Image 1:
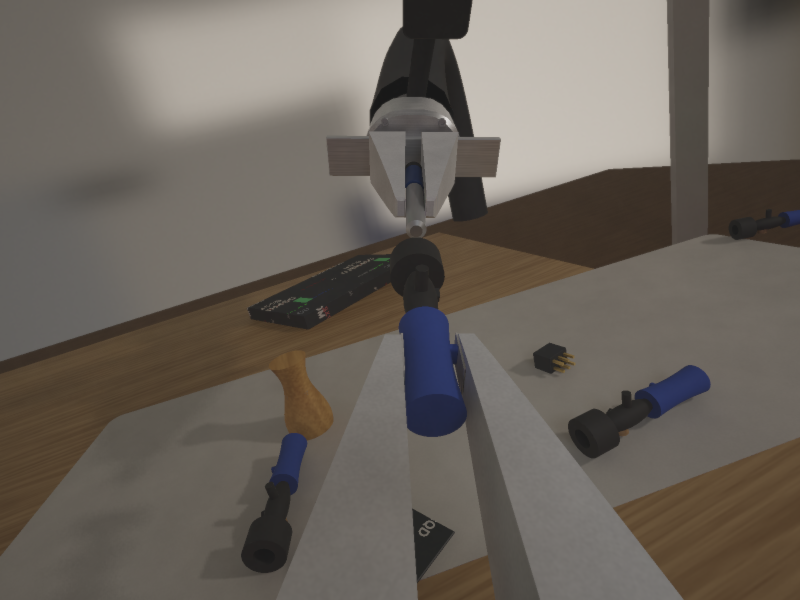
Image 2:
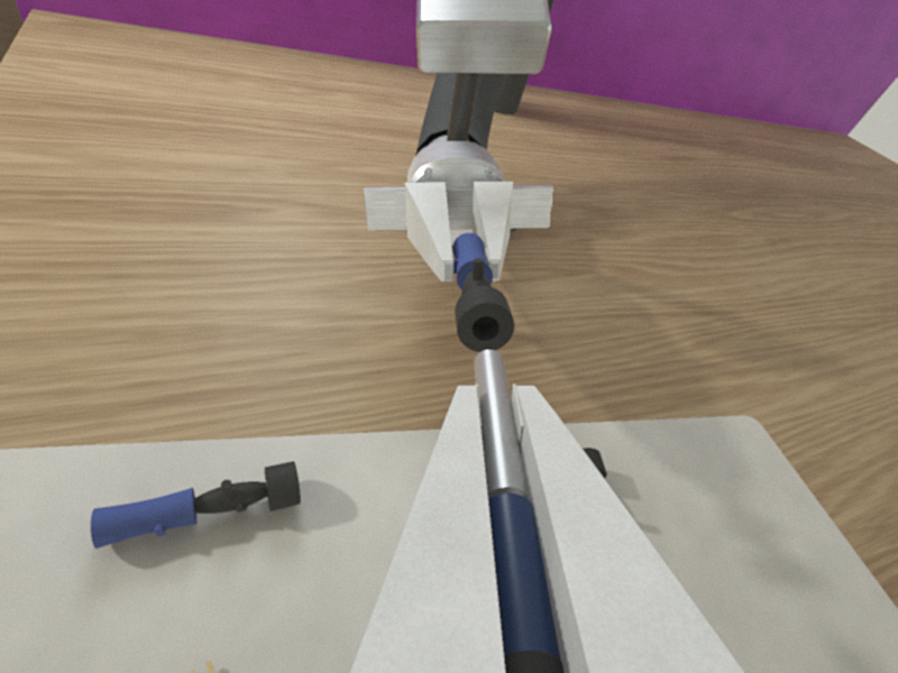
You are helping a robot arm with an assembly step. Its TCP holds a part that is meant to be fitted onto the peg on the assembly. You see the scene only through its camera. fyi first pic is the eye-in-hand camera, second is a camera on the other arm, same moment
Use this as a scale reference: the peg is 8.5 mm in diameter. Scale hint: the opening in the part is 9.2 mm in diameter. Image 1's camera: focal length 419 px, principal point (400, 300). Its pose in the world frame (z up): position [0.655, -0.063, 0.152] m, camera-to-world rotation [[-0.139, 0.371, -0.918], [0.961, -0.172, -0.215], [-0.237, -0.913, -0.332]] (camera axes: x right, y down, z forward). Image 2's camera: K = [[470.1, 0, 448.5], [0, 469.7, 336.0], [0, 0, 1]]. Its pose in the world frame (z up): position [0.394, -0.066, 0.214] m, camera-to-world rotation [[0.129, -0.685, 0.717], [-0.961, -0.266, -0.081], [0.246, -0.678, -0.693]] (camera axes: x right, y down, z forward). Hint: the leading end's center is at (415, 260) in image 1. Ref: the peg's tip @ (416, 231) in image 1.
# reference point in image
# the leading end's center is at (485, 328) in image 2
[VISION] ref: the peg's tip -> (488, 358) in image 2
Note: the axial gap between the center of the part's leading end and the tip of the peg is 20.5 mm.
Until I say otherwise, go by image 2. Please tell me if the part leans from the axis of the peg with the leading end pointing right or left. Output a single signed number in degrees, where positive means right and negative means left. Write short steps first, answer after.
Leading end at (485, 328)
50 mm back along its center line: (472, 268)
If it were straight, that would be at (477, 266)
The difference has a component of 5.4 px left
At about 2.42 px/mm, that's 5.4 / 2.42 = 2.2 mm
Its tail end leans asin(2.2 / 50) = 3° that way, so its leading end points right
Answer: 3
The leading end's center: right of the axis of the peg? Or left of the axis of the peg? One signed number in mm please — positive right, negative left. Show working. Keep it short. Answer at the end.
Leading end at (485, 328), peg at (488, 358)
Gap along the axis ≈ 20.5 mm
Pushed straight on, it lands at (490, 365)
Its miss has a component of 1.1 px right
Scale that way ≈ 3.51 px/mm
Offset = 1.1 / 3.51 = 0.3 mm
Answer: 0.3
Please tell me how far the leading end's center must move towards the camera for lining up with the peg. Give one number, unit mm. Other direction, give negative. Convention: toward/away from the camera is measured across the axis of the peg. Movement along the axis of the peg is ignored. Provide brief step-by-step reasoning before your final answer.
Image 2: leading end at (485, 328), peg at (488, 358)
Image 1: leading end at (415, 260), peg at (416, 231)
Let g be the gap along the axis, d the offset away from image 2's camera, and s the offset to the right in image 2
s ≈ 0.3 mm
In image 2 it looks 9.8 mm out along the axis: 0.58 g - 0.82 d = 9.8
In image 1 it looks 10.5 mm out along the axis: 0.41 g + 0.89 d - 0.2 s = 10.5
Solving: g = 20.4 mm, d = 2.5 mm
Answer: 2.5
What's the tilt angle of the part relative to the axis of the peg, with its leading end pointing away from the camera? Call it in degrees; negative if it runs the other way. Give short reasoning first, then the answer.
Leading end at (485, 328)
50 mm back along its center line: (472, 268)
If it were straight, that would be at (477, 266)
The difference has a component of 1.1 px away from the camera
At about 2.22 px/mm, that's 1.1 / 2.22 = 0.5 mm
Its tail end leans asin(0.5 / 50) = 1° that way, so its leading end points towards the camera
Answer: -1
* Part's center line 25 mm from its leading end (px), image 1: (420, 298)
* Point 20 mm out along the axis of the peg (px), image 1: (417, 253)
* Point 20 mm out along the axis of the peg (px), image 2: (484, 323)
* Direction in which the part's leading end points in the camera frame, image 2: [0.04, 0.52, -0.85]
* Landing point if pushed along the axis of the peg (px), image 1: (414, 236)
